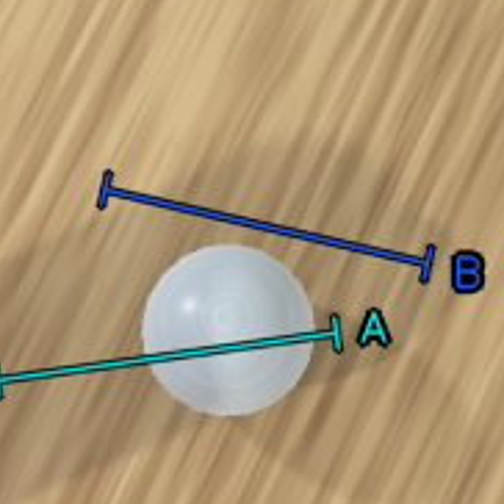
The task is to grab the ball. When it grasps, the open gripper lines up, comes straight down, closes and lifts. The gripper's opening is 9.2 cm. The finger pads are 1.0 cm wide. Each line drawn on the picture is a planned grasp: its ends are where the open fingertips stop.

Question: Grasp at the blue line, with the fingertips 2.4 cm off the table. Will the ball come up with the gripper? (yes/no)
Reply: no
